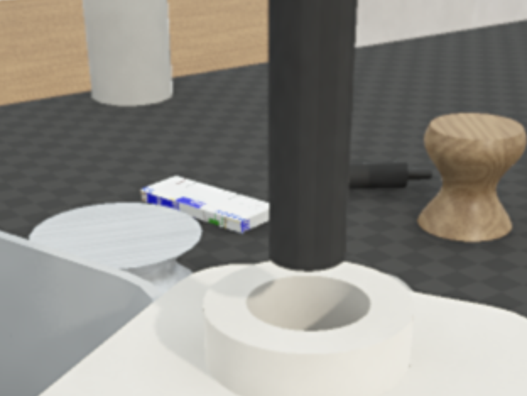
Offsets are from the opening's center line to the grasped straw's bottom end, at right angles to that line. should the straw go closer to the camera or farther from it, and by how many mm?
farther from the camera, 5 mm
